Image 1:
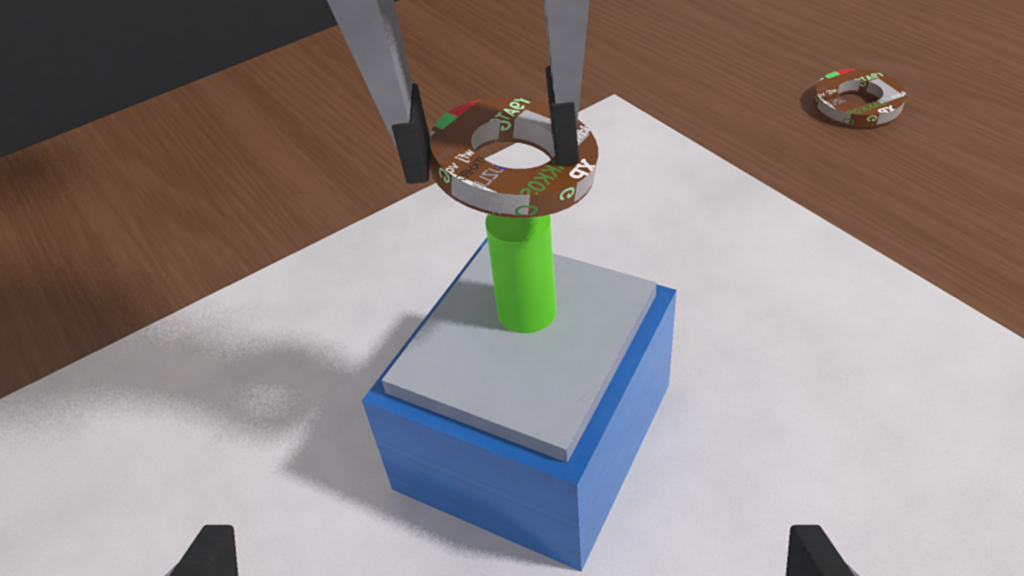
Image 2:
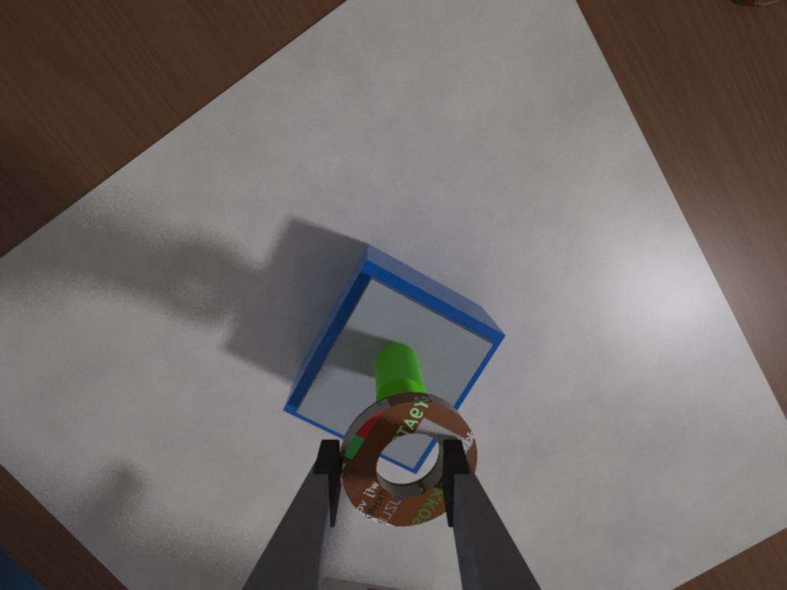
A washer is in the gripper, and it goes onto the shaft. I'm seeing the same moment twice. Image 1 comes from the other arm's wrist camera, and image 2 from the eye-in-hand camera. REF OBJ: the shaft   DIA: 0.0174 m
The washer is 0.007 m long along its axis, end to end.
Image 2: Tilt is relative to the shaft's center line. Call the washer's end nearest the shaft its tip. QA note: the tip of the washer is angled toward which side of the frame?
Left

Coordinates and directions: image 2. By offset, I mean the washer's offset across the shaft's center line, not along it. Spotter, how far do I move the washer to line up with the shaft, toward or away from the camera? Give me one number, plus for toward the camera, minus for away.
+5.9 mm
